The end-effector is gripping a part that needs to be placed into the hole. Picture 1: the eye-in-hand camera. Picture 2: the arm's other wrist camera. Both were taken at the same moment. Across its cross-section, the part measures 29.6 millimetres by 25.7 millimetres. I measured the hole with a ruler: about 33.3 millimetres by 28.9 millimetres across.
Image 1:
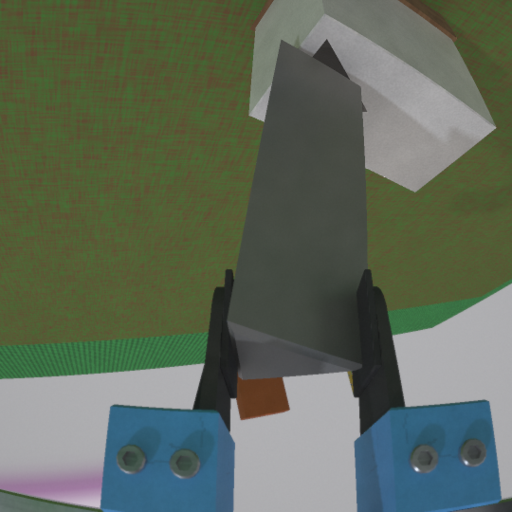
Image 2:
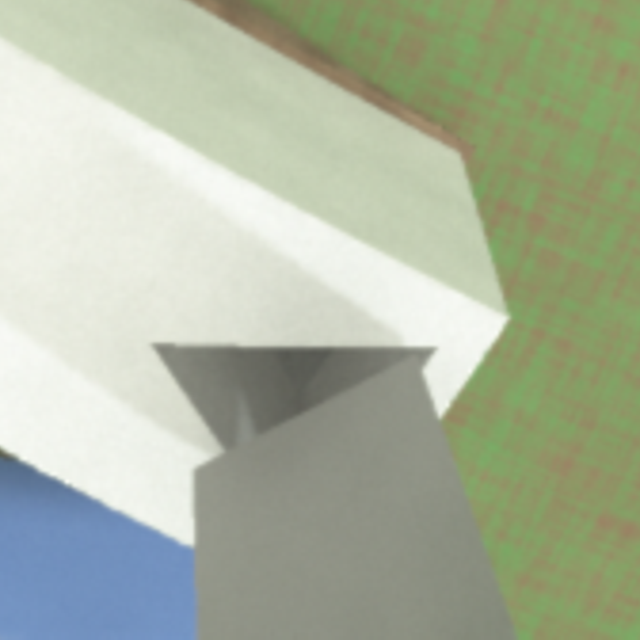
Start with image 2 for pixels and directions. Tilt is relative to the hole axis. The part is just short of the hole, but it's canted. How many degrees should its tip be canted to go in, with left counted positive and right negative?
-6°
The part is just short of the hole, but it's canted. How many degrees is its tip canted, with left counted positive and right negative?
+6°
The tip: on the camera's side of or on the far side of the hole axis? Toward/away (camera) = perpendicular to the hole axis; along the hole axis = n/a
far side
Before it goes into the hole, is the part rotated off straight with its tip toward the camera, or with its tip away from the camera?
It's rotated with its tip toward the camera.
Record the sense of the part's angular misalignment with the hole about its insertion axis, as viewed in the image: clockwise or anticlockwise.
anticlockwise
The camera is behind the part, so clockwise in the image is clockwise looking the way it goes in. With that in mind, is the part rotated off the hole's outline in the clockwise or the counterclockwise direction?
It's rotated off in the counterclockwise direction.
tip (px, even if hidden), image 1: [307, 79]
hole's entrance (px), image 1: [322, 88]
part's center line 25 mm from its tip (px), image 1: [302, 128]
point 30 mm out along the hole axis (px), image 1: [329, 151]
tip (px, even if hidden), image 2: [338, 458]
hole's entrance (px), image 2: [294, 417]
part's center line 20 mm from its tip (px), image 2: [359, 555]
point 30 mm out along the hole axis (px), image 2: [287, 557]
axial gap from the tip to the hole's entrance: 2 mm
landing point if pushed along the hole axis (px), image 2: [338, 451]
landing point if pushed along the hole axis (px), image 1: [307, 76]
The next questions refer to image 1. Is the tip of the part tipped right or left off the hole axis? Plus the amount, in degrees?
5° right
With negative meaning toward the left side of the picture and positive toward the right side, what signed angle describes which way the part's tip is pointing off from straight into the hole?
+5°
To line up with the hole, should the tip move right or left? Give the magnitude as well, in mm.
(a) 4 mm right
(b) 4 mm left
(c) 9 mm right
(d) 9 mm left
a
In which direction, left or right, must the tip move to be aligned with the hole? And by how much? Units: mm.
4 mm right
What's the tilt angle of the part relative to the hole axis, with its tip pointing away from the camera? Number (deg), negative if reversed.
3
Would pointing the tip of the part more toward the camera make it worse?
No
